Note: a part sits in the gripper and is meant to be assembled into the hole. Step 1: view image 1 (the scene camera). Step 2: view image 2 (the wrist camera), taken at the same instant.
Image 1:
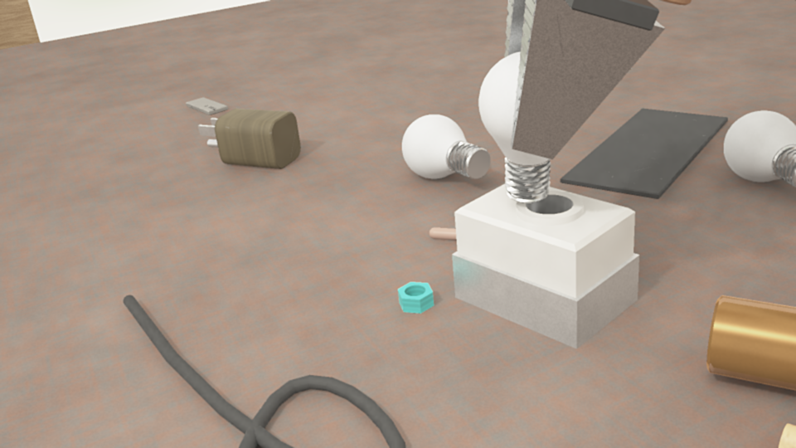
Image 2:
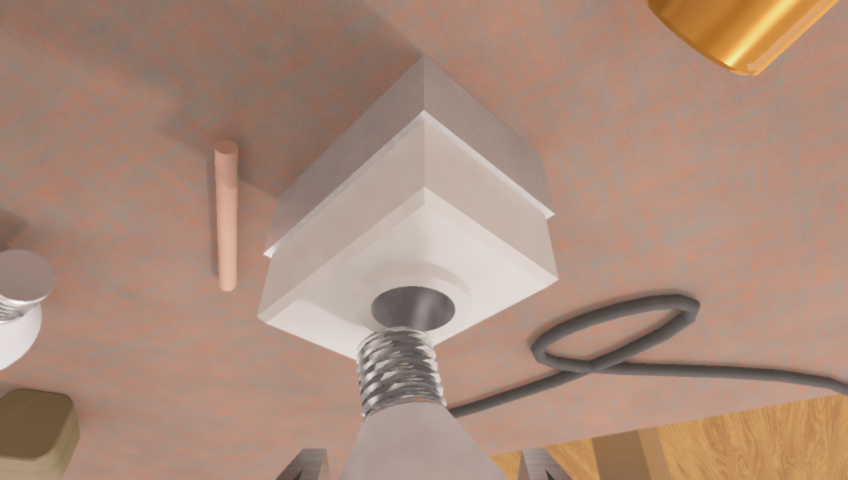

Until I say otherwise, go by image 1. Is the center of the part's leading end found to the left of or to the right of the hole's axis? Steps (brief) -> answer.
Leading end at (527, 191), hole at (549, 204)
Gap along the axis ≈ 4.0 mm
Pushed straight in, it lands at (527, 201)
Its miss has a component of 21.8 px to the left
Scale that way ≈ 2.68 px/mm
Offset = 21.8 / 2.68 = 8.1 mm
So: left

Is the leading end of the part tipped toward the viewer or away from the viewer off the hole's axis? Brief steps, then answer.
If it were straight, the part would be seen about 66° from end-on
It's seen about 56° from end-on
Its tail end leans 66 - 56 = 10° toward the viewer, so its leading end points away from the viewer
So: away

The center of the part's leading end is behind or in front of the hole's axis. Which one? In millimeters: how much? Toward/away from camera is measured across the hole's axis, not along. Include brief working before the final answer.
Image 1: leading end at (527, 191), hole at (549, 204)
Image 2: leading end at (394, 346), hole at (413, 310)
Let g be the gap along the axis, d the offset away from image 1's camera, and s the offset to the right in image 1
s ≈ -8.1 mm
In image 1 it looks 5.0 mm out along the axis: 0.9 g + 0.43 d + 0.01 s = 5.0
In image 2 it looks -3.9 mm across the axis (right is positive): -1.0 d + 0.08 s = -3.9
Solving: g = 4.1 mm, d = 3.3 mm
So: behind, 3.3 mm

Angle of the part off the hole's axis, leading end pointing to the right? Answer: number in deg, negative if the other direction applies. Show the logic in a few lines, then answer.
Leading end at (527, 191)
10 mm back along its center line: (527, 169)
If it were straight, that would be at (526, 167)
The difference has a component of 1.1 px to the right
At about 2.72 px/mm, that's 1.1 / 2.72 = 0.4 mm
Its tail end leans asin(0.4 / 10) = 2° that way, so its leading end points to the left
So: -2

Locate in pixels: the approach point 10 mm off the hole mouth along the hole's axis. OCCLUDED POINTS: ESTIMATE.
(549, 179)

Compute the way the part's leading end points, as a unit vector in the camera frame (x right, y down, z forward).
[0.08, 0.81, 0.58]

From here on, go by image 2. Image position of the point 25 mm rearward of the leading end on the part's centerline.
(412, 464)

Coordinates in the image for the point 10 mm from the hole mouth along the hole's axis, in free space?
(412, 353)

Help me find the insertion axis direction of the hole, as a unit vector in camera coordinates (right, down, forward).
[0.00, -0.76, 0.65]

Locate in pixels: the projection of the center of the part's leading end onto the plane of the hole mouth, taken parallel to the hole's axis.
(395, 330)
